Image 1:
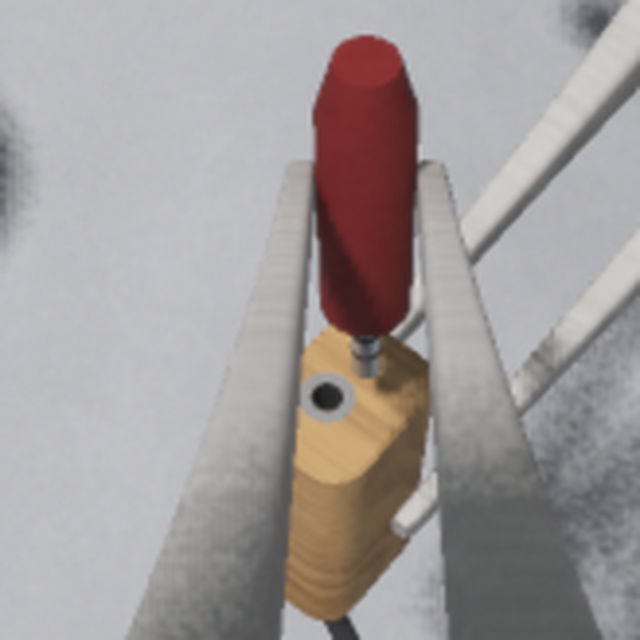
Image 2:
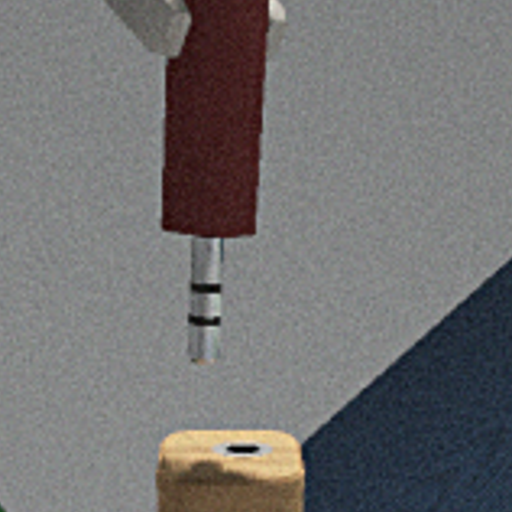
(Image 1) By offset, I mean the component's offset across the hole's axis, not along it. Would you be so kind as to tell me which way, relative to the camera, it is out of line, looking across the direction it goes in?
Toward the camera

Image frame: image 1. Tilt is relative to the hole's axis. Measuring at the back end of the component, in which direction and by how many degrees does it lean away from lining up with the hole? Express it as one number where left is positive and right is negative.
+3°

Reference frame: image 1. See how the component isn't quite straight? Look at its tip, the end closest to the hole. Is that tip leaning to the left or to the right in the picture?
Right

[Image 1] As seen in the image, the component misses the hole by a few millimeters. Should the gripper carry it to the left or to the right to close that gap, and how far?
To the left, 4 mm

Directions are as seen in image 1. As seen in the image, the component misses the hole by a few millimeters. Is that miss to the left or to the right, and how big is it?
To the right, 4 mm

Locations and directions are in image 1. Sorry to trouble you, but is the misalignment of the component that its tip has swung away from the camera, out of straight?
No
